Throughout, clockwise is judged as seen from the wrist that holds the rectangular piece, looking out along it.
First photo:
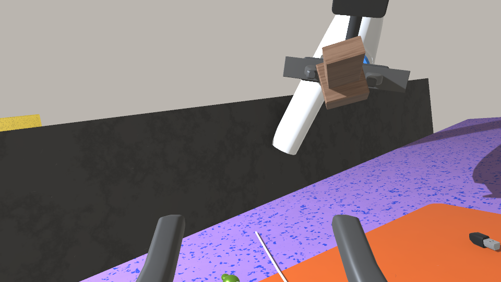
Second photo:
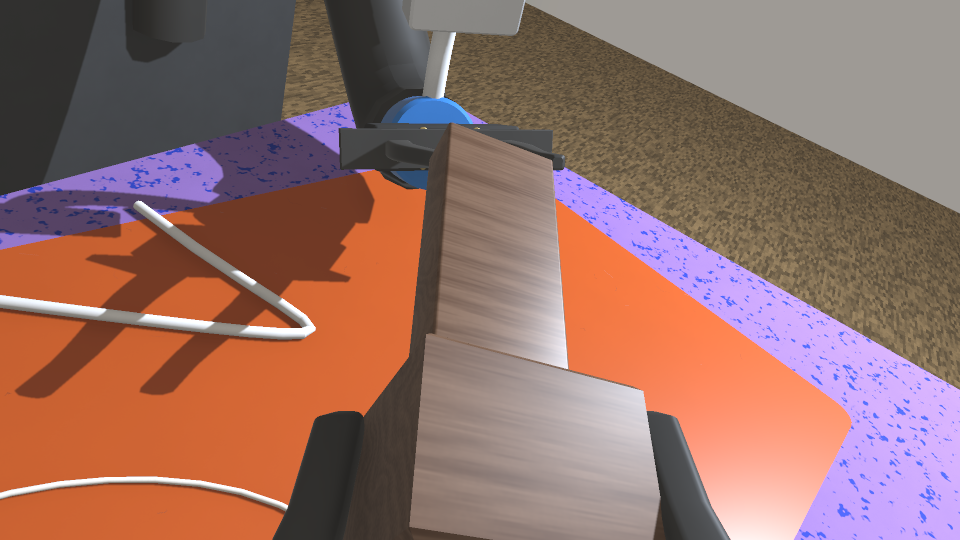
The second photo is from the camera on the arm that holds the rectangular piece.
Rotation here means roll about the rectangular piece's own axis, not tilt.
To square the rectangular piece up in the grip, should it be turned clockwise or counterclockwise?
counterclockwise
